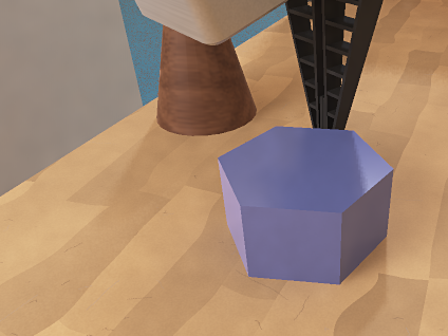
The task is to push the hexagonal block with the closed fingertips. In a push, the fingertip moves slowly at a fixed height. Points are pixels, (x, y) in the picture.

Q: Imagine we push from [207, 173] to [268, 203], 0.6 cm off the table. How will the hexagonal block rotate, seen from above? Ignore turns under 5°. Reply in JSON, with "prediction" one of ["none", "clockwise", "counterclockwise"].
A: {"prediction": "none"}
